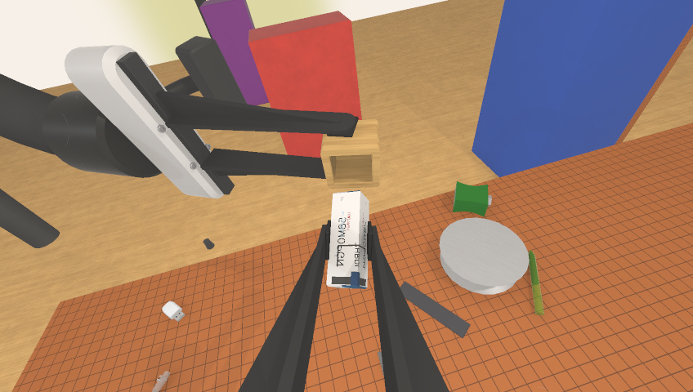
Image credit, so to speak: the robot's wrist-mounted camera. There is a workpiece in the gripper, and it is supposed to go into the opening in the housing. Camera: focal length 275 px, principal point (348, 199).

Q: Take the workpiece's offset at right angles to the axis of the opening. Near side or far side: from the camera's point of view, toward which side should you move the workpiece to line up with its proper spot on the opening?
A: Near side
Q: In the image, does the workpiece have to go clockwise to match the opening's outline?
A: Yes.
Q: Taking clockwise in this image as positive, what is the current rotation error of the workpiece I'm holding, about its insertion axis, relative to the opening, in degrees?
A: -15.5°
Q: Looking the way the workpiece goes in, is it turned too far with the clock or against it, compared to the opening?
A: Against it
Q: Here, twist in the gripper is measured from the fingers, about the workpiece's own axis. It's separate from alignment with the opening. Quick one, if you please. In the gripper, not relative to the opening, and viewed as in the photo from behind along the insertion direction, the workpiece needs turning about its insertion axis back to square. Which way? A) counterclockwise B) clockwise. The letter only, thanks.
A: B
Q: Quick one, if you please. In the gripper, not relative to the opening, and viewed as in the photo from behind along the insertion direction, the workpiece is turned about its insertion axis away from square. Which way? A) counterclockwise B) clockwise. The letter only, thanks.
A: A
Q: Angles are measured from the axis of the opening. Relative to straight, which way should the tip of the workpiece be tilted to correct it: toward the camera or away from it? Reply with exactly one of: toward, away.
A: away
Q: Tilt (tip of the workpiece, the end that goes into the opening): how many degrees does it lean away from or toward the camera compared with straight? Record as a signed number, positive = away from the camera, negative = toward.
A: -16.1°
